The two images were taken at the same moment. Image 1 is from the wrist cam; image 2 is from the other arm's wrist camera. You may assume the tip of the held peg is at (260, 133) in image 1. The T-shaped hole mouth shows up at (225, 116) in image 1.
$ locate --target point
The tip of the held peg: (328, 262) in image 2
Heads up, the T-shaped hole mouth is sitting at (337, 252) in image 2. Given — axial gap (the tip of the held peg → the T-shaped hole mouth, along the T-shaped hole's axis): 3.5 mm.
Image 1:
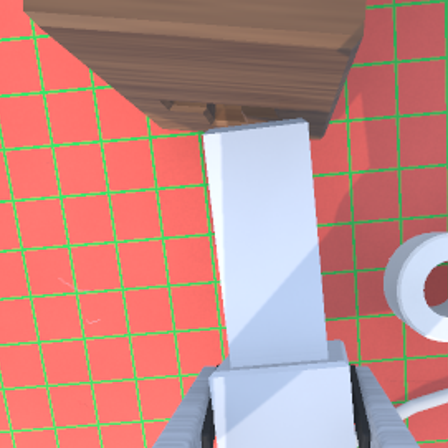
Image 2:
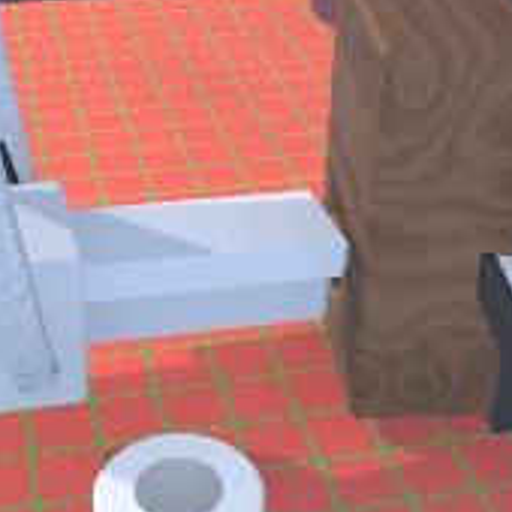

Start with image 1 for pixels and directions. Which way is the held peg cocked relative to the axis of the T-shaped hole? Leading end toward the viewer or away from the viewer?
Away
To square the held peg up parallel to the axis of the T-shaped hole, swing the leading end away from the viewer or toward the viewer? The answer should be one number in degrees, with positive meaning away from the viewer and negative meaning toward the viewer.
-3
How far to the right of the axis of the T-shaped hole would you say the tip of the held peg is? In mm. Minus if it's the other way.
8
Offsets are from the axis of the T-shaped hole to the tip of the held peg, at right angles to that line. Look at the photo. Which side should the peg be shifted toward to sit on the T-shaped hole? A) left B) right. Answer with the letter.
A
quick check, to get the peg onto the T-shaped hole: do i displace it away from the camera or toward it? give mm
away from the camera, 4 mm
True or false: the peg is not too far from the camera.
True
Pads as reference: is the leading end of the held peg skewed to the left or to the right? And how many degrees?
6° left
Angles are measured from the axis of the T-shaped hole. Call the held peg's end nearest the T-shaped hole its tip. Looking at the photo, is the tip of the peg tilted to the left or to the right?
To the left.
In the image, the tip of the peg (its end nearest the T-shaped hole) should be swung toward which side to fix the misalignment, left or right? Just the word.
right
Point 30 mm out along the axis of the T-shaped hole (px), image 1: (220, 254)
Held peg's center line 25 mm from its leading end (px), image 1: (271, 250)
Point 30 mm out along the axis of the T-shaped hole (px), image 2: (189, 257)
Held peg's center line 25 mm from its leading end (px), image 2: (202, 274)
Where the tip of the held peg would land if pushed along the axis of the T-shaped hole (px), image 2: (346, 261)
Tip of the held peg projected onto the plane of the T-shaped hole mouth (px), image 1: (260, 116)
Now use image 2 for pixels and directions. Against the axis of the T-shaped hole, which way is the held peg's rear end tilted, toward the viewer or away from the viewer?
Toward
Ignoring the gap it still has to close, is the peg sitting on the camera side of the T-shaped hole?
Yes
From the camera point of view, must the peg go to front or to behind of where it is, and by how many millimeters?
To behind, 8 mm
